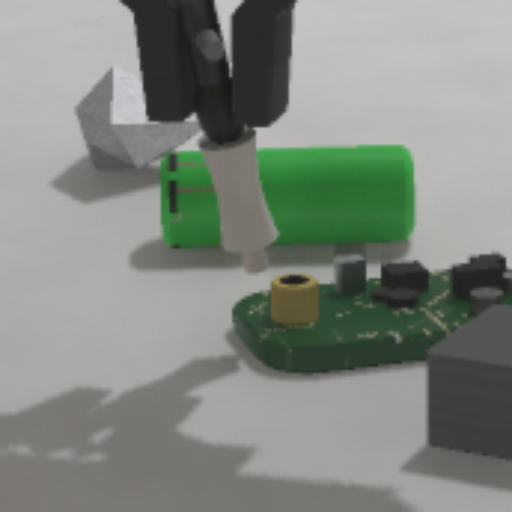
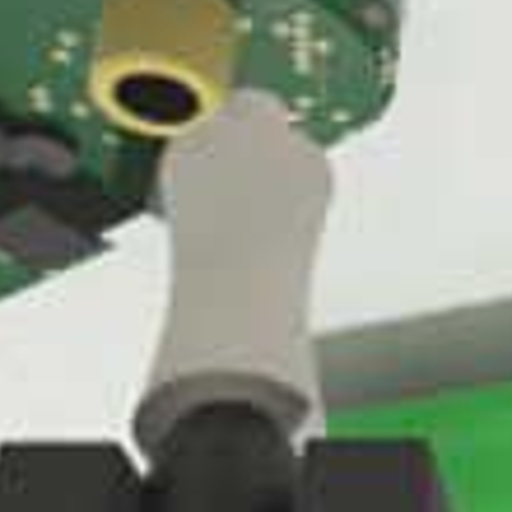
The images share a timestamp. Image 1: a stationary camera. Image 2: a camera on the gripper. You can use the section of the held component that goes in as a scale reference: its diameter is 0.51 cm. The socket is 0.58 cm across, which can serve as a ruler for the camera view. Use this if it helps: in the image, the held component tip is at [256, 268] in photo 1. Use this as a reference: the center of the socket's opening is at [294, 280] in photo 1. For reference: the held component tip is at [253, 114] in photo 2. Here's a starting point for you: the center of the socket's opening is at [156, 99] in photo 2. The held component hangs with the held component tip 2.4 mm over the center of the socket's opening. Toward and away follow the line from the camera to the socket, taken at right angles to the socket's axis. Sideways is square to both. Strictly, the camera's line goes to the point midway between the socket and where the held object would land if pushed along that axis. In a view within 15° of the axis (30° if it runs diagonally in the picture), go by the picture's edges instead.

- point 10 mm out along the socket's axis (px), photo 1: [293, 233]
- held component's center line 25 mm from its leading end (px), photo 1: [231, 159]
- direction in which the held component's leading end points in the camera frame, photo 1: [0.21, 0.87, 0.45]
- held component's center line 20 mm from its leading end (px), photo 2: [238, 318]
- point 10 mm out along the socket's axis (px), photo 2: [135, 212]
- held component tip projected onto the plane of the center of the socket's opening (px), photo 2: [257, 88]
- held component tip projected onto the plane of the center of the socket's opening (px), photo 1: [256, 279]
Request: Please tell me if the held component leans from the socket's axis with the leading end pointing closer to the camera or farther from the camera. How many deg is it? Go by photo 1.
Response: 9° farther
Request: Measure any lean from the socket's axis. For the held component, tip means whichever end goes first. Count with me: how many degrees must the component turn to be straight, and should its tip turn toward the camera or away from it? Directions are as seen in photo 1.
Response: 9 degrees, toward the camera.
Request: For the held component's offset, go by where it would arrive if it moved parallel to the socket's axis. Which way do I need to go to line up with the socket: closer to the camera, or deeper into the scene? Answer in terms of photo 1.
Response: Closer to the camera.
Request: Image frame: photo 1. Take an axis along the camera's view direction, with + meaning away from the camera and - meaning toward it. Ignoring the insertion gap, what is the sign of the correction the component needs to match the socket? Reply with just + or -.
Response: -
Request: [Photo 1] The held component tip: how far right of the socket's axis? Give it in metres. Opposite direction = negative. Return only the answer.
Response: -0.0076
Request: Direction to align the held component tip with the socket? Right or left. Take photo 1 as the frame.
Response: right
